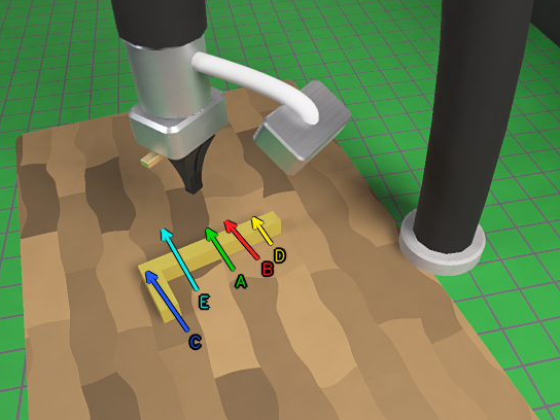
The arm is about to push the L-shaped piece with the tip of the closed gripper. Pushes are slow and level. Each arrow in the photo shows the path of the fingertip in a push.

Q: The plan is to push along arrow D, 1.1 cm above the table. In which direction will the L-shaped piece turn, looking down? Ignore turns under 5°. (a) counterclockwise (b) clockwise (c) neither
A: a
